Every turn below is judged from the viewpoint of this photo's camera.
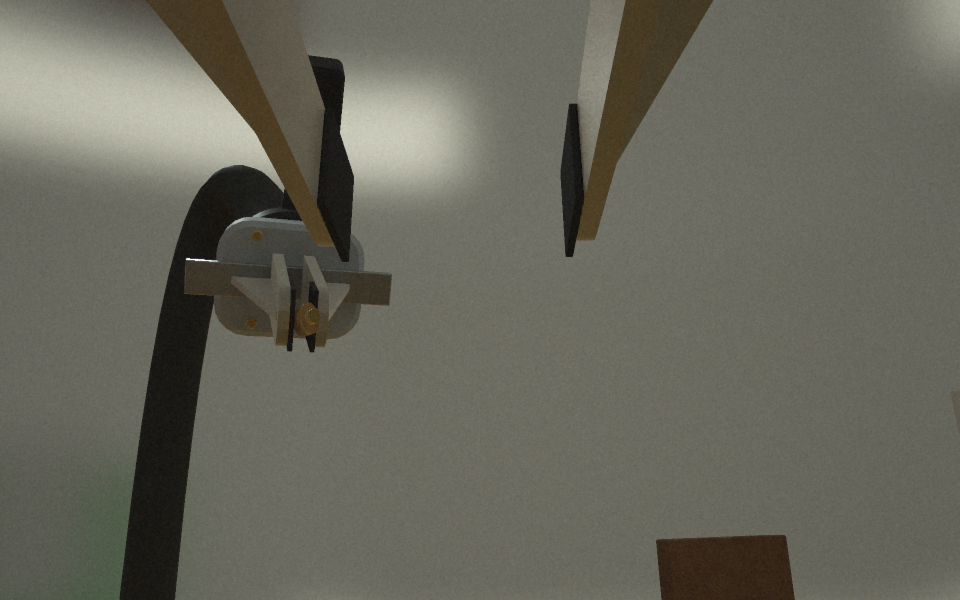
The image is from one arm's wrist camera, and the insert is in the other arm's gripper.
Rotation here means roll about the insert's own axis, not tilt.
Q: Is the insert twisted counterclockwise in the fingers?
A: Yes
